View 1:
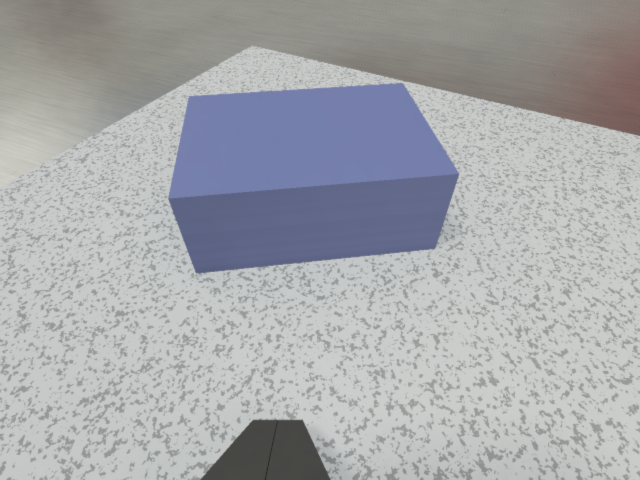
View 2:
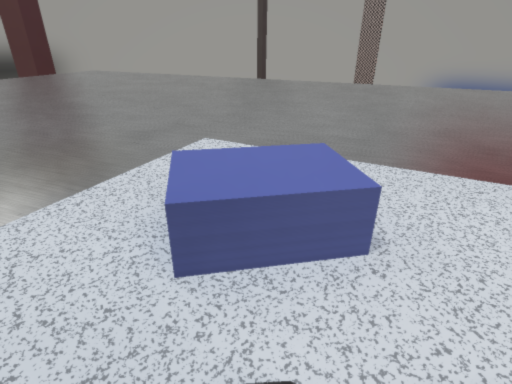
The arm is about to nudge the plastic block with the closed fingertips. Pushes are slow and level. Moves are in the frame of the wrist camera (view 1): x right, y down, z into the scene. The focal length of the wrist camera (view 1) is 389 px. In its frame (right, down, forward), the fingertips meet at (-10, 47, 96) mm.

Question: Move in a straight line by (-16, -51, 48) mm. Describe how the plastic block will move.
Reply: It slides, and turns clockwise by about 10° (seen from above).
